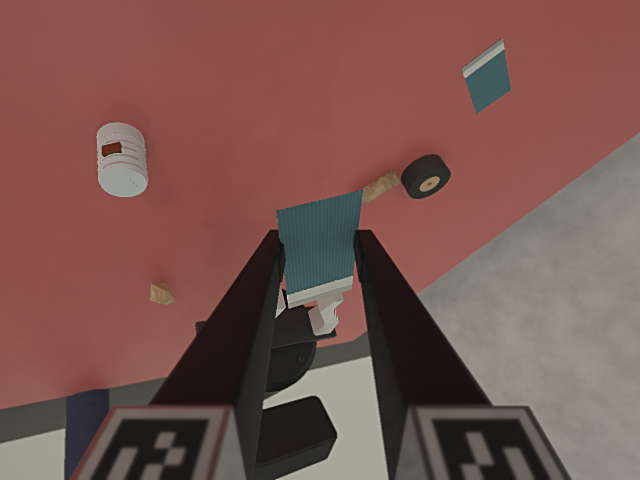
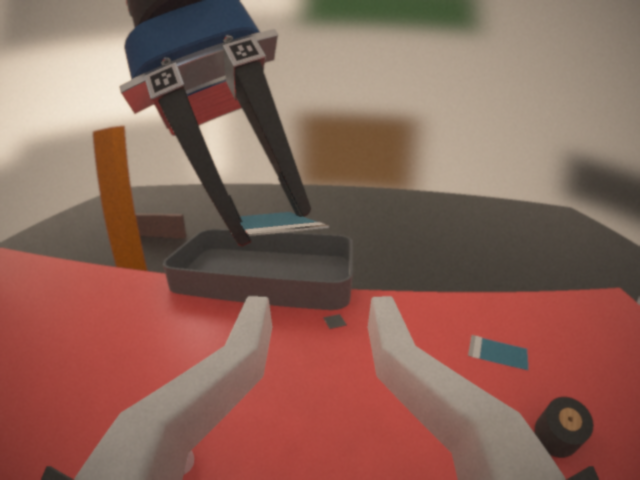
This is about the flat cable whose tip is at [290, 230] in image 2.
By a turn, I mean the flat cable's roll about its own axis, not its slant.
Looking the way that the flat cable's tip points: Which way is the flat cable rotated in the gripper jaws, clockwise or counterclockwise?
Counterclockwise
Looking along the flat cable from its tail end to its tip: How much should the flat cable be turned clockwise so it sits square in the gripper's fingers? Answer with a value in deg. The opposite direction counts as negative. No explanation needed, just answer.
19.9
